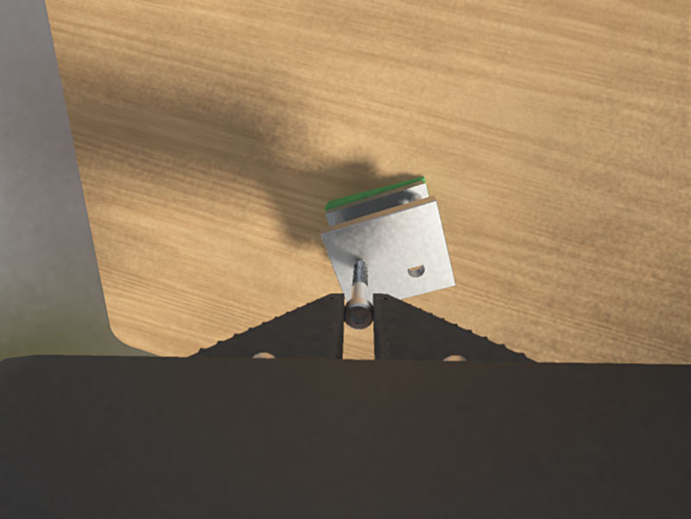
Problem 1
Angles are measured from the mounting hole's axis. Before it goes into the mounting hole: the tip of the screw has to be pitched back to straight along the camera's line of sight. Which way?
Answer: Toward the lens

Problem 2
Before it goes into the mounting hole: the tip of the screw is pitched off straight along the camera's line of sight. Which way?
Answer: Away from the lens

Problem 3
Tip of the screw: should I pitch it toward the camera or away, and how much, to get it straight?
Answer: Toward, 5°

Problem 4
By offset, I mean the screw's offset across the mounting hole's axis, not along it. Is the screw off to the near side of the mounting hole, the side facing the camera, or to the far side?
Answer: near

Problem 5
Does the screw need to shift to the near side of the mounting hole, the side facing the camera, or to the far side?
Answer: far

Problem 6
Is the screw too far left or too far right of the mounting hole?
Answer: left

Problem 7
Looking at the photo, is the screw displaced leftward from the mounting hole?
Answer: Yes

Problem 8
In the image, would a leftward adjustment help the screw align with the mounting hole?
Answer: No
